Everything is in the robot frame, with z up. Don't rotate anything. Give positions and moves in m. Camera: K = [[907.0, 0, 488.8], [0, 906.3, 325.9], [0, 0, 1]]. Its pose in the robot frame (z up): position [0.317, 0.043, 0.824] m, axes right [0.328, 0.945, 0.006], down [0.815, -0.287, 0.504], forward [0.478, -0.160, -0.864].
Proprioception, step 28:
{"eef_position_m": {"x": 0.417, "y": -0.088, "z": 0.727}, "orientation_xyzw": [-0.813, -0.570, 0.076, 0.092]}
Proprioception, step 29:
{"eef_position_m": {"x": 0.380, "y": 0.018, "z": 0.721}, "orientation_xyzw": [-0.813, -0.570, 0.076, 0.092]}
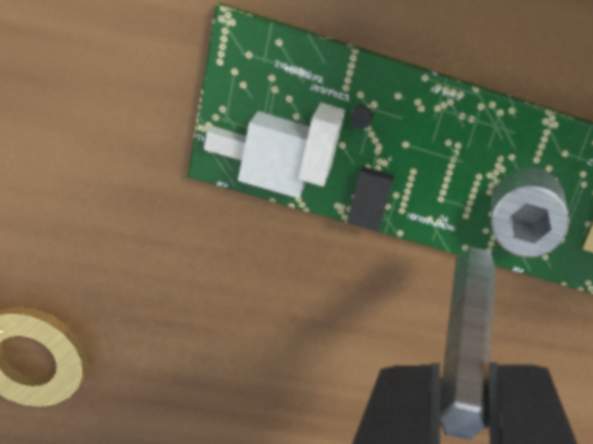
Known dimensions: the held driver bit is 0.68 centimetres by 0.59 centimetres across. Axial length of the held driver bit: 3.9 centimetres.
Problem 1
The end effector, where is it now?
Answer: {"x": 0.380, "y": 0.018, "z": 0.721}
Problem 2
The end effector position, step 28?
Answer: {"x": 0.417, "y": -0.088, "z": 0.727}
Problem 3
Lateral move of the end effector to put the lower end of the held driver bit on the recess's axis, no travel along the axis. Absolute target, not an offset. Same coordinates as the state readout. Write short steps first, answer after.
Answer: Now at {"x": 0.380, "y": 0.018, "z": 0.721}
Move by {"x": -0.001, "y": 0.010, "z": 0.000}
x: 0.380 - 0.001 = 0.379
y: 0.018 + 0.010 = 0.028
z: 0.721 + 0.000 = 0.721
Answer: {"x": 0.379, "y": 0.028, "z": 0.721}
